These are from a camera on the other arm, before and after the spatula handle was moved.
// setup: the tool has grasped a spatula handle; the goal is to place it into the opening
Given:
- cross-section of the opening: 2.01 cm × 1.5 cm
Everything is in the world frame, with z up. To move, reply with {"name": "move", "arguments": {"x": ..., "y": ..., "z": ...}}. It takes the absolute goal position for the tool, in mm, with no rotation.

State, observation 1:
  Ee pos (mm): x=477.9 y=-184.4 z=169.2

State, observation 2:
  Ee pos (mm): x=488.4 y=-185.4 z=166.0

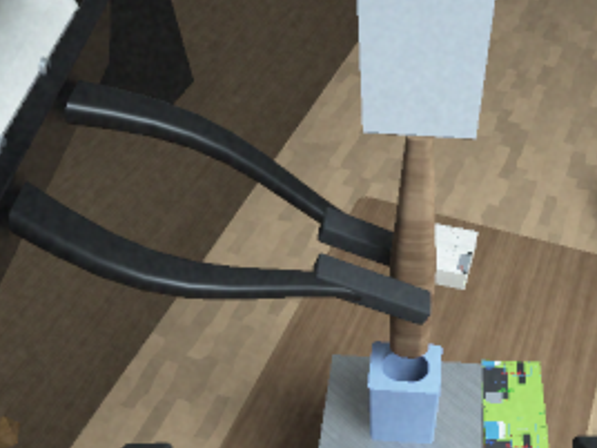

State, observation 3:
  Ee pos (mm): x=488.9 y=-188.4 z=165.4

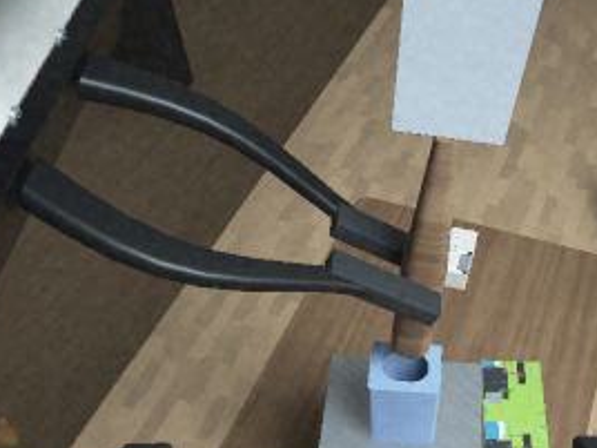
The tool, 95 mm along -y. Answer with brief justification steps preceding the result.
Now at x=488.9 y=-188.4 z=165.4
Move by x=0.0 y=-95.0 z=0.0
x: 488.9 + 0.0 = 488.9
y: -188.4 - 95.0 = -283.4
z: 165.4 + 0.0 = 165.4
=> {"name": "move", "arguments": {"x": 488.9, "y": -283.4, "z": 165.4}}
